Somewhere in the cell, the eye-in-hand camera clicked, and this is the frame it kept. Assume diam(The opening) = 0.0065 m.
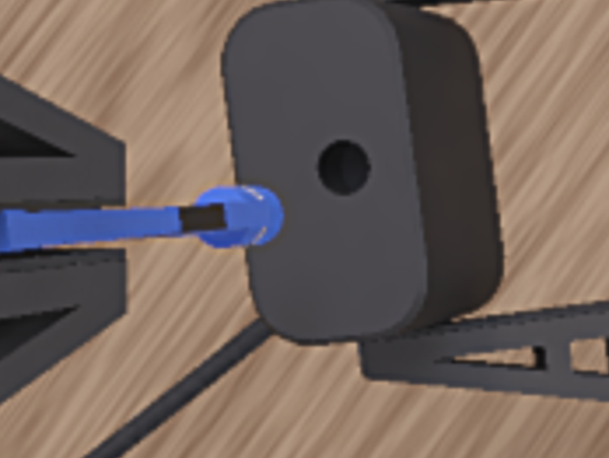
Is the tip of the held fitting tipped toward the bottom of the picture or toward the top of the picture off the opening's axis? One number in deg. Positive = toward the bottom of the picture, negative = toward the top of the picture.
0
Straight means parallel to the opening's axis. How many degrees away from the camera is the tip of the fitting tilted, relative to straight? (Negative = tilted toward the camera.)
4°
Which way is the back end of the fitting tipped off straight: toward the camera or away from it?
The back end is tipped toward the camera.
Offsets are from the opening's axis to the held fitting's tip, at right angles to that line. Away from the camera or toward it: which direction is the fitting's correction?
Toward the camera.
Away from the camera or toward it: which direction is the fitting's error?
Away from the camera.
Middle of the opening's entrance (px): (343, 167)
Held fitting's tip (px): (255, 215)
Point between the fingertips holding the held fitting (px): (51, 227)
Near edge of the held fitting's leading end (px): (283, 214)
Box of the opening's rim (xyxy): [317, 139, 370, 195]
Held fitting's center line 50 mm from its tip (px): (55, 230)
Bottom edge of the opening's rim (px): (345, 195)
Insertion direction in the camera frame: [0.20, -0.06, 0.98]
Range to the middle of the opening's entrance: 24.2 cm
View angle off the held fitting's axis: 19 degrees
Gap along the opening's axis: 25 mm
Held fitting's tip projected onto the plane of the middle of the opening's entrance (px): (337, 209)
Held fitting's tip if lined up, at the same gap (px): (262, 169)
